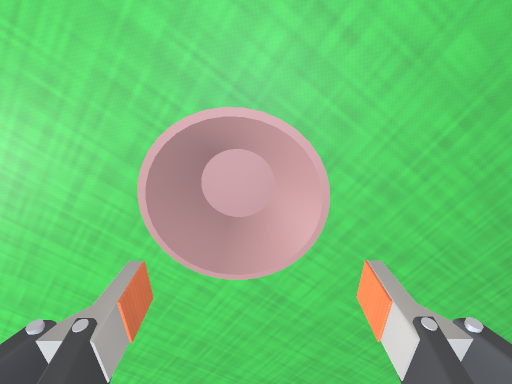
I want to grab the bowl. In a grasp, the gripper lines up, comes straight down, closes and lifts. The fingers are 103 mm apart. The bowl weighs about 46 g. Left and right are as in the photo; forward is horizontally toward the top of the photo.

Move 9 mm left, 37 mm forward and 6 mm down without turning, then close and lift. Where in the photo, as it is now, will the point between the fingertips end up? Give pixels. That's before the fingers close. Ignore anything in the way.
[233, 208]

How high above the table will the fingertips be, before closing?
33 mm

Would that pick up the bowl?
No.
